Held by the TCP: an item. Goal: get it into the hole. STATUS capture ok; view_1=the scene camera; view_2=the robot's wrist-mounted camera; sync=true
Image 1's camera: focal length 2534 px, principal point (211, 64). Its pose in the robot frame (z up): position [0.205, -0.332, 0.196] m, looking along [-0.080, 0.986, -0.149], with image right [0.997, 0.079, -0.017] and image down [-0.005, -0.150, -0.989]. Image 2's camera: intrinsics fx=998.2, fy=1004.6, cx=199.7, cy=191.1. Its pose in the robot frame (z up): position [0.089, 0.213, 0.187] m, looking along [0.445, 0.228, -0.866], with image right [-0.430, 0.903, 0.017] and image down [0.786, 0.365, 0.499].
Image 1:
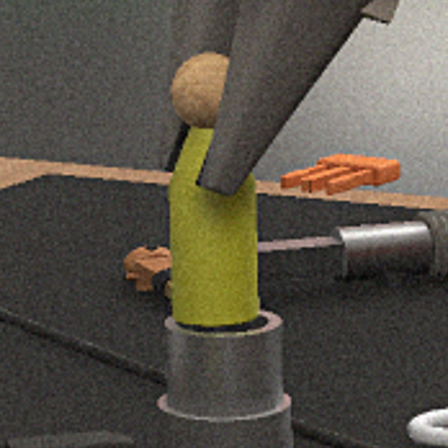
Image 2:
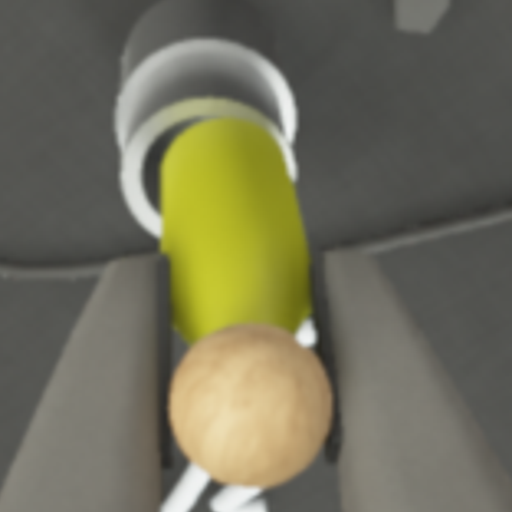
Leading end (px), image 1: (215, 317)
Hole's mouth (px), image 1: (223, 321)
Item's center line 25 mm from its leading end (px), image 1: (213, 213)
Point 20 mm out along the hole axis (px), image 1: (221, 239)
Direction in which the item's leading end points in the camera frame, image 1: [0.02, 0.99, 0.14]
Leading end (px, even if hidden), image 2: (225, 173)
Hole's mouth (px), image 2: (207, 176)
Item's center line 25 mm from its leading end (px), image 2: (235, 261)
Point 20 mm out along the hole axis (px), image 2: (211, 244)
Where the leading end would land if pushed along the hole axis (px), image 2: (225, 172)
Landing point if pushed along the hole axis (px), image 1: (215, 319)
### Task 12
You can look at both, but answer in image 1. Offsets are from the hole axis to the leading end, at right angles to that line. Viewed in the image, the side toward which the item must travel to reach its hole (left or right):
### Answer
Right
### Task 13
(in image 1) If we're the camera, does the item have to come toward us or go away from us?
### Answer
toward us
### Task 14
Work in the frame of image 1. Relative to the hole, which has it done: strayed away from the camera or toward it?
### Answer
away
